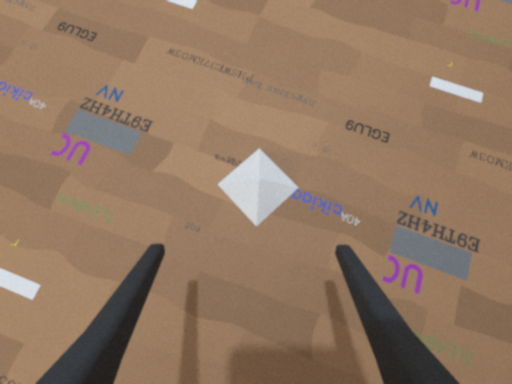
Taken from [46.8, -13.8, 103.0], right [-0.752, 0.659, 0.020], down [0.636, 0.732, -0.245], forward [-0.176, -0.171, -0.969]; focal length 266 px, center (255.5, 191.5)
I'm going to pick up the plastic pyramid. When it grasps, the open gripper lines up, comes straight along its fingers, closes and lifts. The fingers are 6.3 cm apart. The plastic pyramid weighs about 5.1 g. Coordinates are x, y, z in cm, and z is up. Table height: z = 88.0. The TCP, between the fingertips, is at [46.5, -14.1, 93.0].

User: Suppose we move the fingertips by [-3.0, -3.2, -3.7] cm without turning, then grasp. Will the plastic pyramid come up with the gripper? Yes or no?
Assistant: No

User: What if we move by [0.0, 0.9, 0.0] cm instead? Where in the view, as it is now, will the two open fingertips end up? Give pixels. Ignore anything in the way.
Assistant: [180, 268] and [353, 269]

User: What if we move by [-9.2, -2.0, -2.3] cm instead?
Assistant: [298, 102] and [418, 103]

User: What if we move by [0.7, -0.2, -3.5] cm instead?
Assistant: [173, 258] and [301, 258]

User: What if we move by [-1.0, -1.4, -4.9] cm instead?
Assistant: [191, 220] and [303, 221]

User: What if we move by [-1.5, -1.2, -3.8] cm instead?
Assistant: [197, 214] and [317, 215]

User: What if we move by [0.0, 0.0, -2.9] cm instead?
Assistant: [183, 251] and [316, 251]

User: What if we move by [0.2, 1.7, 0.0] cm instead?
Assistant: [189, 289] and [365, 289]
